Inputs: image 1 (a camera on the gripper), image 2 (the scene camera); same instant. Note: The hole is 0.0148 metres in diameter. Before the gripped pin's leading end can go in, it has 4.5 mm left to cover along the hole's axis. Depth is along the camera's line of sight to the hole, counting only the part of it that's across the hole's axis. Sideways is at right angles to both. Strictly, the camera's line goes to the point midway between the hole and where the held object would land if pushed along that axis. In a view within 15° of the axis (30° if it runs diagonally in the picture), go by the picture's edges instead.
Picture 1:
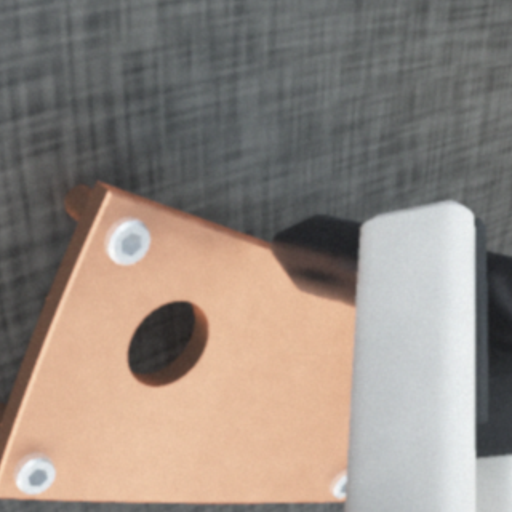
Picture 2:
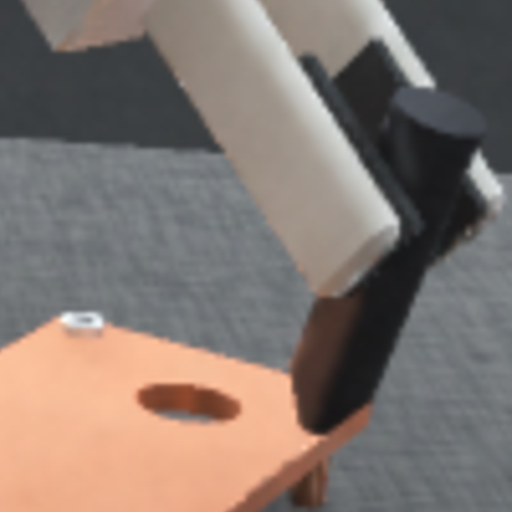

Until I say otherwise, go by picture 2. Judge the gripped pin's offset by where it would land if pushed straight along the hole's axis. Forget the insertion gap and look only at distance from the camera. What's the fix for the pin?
Move it away from the camera.
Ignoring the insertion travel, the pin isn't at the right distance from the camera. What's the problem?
It's too close to the camera.
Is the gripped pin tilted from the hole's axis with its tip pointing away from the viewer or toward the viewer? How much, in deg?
8° away
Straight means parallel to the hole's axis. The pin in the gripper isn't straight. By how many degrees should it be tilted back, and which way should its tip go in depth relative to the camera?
8°, tip toward the camera
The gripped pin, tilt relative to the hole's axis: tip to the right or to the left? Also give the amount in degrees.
11° left
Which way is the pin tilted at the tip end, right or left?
Left
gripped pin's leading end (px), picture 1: (280, 244)
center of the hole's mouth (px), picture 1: (169, 344)
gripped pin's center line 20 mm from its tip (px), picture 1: (386, 272)
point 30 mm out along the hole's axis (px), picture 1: (290, 451)
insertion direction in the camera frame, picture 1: [-0.74, -0.44, 0.52]
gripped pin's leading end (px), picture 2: (313, 427)
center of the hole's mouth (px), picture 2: (188, 403)
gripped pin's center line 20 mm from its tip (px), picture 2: (367, 293)
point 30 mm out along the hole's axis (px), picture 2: (220, 183)
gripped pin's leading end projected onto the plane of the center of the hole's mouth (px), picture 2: (307, 459)
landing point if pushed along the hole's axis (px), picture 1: (262, 233)
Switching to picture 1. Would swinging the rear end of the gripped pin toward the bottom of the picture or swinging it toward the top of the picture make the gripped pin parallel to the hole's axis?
down
